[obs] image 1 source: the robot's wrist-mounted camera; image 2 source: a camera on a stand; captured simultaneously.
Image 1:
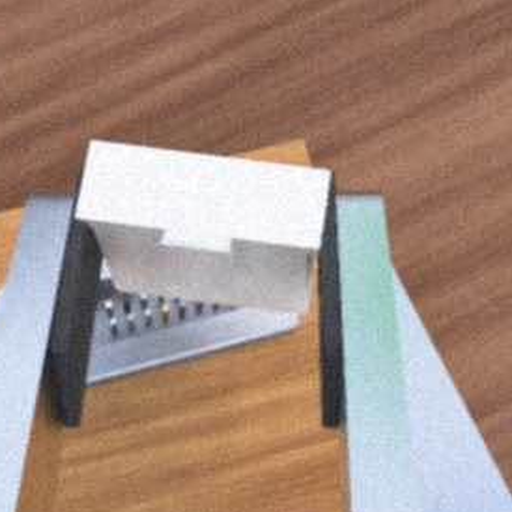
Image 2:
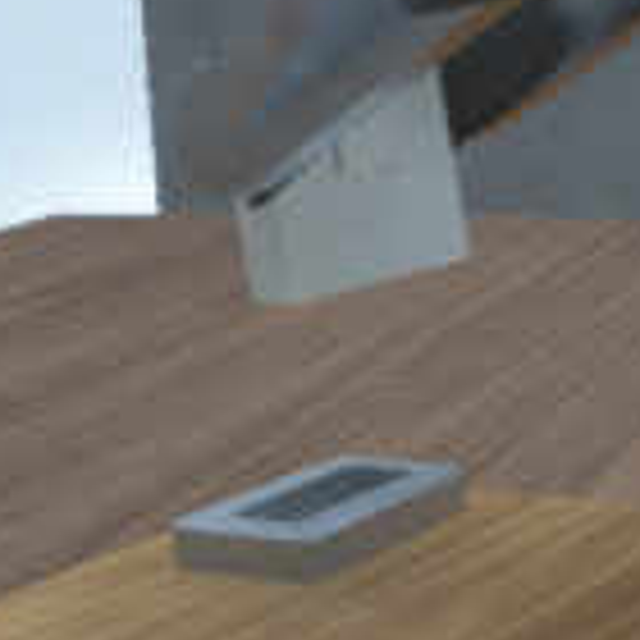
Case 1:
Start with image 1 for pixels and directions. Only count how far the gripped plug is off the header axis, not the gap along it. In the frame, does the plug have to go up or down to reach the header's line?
It has to go up in the frame.
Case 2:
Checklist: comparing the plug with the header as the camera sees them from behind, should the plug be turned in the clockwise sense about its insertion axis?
No
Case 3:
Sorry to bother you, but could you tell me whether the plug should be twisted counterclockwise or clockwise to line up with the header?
Counterclockwise
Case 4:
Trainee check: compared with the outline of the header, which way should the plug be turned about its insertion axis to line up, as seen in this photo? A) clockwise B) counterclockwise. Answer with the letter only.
B
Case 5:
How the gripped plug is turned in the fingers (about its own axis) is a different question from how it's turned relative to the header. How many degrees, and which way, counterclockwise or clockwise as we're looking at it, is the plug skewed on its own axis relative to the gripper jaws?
8 degrees clockwise
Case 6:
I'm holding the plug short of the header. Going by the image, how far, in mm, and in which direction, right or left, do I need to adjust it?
4 mm, left
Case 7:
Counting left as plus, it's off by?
-4 mm
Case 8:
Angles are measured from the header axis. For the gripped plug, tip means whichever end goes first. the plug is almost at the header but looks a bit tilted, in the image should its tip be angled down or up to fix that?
its tip should be angled up.
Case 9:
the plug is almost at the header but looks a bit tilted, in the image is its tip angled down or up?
its tip is angled down.
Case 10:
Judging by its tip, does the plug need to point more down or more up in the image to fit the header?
up
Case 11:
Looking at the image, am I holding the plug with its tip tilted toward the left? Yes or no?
No
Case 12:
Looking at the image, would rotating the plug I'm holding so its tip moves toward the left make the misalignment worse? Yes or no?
No
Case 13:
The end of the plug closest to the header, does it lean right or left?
It leans right.
